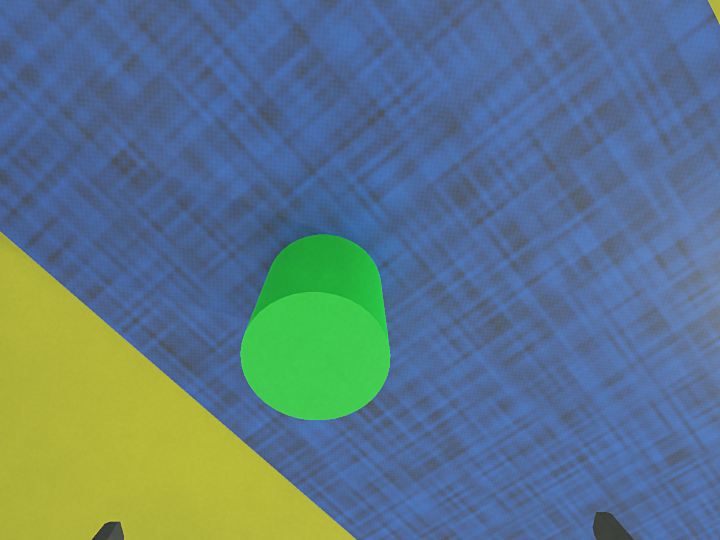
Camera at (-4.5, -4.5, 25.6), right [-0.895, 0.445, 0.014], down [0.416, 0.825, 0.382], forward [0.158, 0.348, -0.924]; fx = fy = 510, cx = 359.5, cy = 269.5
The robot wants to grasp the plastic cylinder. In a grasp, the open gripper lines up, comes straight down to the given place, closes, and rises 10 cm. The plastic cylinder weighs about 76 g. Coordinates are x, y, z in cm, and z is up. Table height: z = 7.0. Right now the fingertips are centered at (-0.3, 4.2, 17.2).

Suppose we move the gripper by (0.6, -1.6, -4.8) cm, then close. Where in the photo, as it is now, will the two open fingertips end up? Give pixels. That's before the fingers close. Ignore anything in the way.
(140, 367) and (491, 361)

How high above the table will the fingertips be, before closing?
5.4 cm

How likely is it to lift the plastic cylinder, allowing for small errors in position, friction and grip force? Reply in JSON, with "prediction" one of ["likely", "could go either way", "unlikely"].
{"prediction": "unlikely"}
